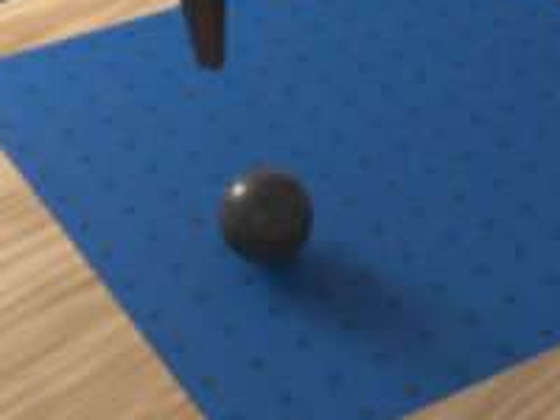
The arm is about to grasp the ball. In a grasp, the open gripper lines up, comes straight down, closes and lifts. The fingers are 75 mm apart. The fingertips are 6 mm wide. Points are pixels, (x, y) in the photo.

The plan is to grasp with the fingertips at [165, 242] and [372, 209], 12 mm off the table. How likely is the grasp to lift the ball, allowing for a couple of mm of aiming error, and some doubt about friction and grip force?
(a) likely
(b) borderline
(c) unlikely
a
